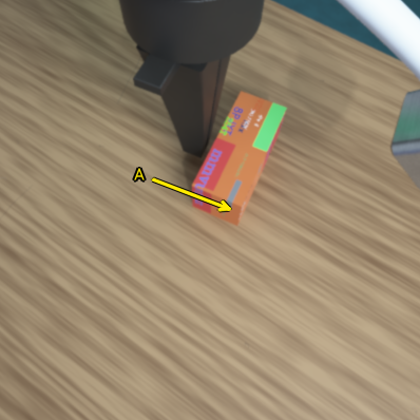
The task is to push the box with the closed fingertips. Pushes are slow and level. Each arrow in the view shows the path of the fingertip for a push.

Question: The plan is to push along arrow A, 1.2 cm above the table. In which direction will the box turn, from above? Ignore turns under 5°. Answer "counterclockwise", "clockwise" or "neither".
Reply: counterclockwise
